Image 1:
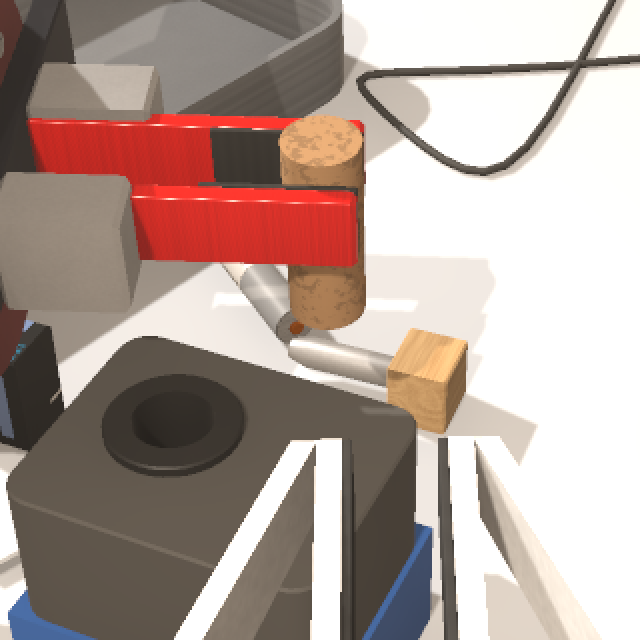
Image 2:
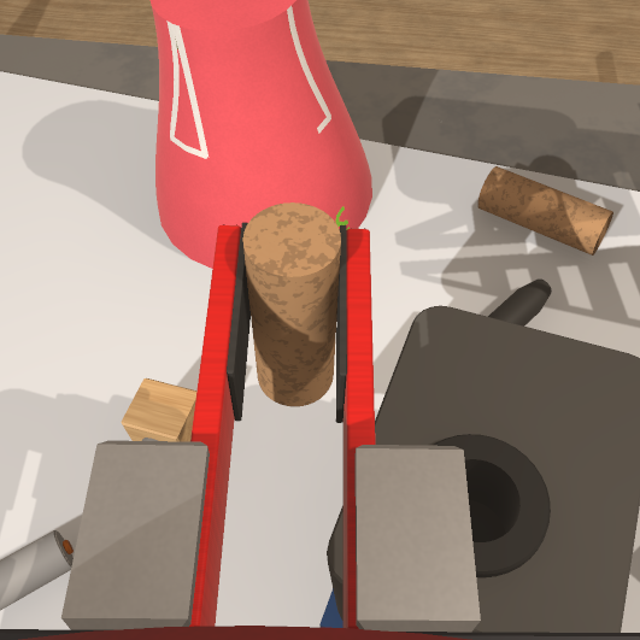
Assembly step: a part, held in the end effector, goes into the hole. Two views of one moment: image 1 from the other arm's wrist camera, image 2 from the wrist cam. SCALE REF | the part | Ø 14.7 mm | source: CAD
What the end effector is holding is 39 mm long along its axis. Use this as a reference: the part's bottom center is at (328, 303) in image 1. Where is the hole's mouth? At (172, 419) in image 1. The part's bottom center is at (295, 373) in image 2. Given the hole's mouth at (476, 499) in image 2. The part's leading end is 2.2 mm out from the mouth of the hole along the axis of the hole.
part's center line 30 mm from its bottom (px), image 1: (322, 181)
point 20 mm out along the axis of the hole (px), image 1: (163, 332)
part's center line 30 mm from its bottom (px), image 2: (293, 276)
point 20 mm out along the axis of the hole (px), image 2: (488, 449)
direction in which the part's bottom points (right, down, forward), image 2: [-0.04, 0.58, 0.82]
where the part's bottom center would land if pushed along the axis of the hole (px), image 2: (296, 378)
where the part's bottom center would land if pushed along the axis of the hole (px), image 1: (328, 312)
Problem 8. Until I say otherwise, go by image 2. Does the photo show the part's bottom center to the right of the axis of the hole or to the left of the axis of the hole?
left
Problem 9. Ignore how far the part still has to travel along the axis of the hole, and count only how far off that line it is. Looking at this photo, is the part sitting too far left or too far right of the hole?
It's sitting too far left.
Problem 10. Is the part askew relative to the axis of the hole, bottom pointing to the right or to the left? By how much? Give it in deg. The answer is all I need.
left, 5°
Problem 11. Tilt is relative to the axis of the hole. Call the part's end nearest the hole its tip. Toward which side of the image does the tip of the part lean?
Left
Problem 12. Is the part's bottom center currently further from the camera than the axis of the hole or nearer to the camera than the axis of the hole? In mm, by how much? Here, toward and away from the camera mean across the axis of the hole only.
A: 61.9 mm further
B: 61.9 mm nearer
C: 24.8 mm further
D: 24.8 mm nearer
C
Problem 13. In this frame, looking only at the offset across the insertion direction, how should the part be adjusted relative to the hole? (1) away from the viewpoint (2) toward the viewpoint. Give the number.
2
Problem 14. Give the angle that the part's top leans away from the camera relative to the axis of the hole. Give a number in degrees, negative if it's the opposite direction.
0
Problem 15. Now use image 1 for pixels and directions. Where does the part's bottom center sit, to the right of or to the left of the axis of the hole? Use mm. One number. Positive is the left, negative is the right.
-30.0
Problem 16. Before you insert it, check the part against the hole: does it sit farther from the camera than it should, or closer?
Farther
